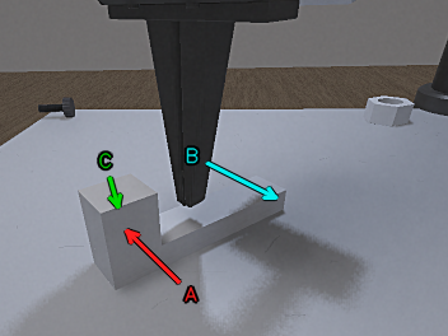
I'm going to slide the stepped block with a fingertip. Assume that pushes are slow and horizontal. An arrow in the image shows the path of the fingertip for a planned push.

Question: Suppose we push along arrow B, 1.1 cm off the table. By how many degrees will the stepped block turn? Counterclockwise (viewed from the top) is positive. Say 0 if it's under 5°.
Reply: -20
